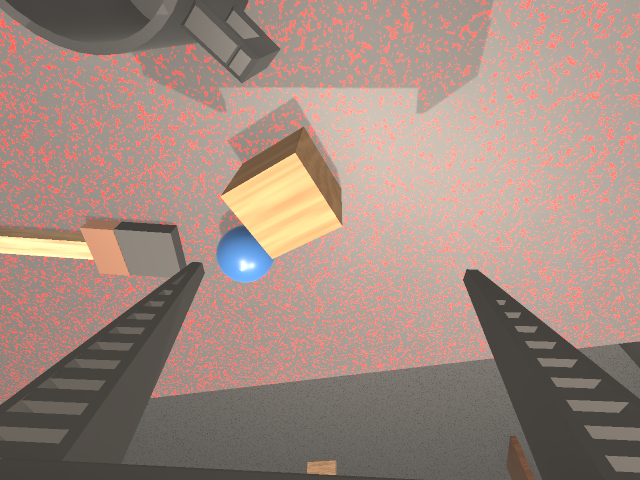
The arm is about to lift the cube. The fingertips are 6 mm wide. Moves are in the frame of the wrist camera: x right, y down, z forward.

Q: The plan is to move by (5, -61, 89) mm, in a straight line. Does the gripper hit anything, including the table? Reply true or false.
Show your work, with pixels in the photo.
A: Path of the gripper's tip: (331, 271) to (334, 169)
Height above the table: 114 mm to 6 mm
After 63 mm, a finger hits the cube at (234, 202).
Answer: true

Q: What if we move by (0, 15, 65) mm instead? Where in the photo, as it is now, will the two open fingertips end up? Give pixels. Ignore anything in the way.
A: (242, 282) and (415, 287)

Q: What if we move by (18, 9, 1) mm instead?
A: (246, 288) and (507, 296)
